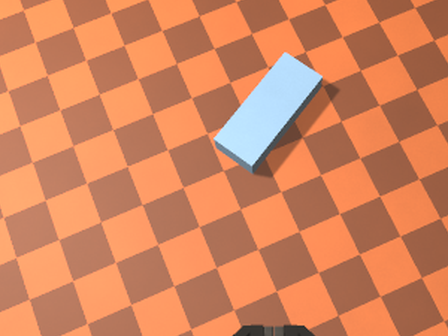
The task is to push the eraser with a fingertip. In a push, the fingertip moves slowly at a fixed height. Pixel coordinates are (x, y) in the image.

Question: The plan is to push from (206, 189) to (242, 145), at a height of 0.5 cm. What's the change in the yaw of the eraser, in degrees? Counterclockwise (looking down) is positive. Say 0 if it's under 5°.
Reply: 0
